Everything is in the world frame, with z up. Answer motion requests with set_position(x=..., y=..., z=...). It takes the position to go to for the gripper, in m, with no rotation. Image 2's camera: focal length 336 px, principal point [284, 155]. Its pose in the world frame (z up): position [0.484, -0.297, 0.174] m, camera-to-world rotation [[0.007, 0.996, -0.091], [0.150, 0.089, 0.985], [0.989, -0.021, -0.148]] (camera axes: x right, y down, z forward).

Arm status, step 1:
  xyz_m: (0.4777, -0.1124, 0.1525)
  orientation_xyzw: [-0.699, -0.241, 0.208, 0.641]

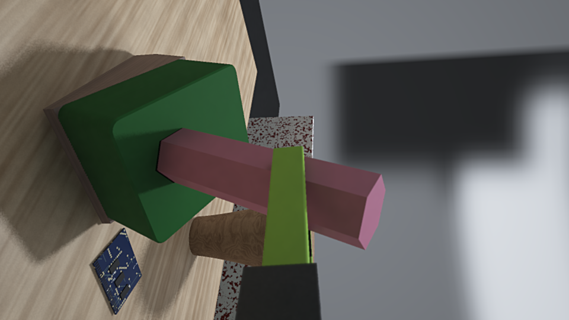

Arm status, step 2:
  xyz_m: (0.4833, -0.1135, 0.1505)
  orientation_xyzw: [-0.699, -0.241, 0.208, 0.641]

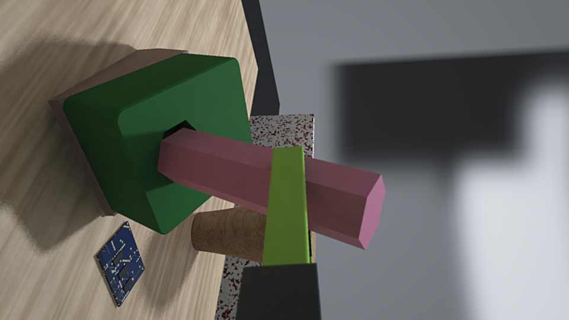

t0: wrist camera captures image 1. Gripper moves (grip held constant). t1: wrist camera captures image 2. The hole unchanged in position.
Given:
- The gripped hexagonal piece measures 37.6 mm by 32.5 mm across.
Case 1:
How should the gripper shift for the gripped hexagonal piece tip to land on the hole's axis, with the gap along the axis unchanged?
set_position(x=0.4781, y=-0.1133, z=0.1521)

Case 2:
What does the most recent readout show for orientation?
[-0.699, -0.241, 0.208, 0.641]
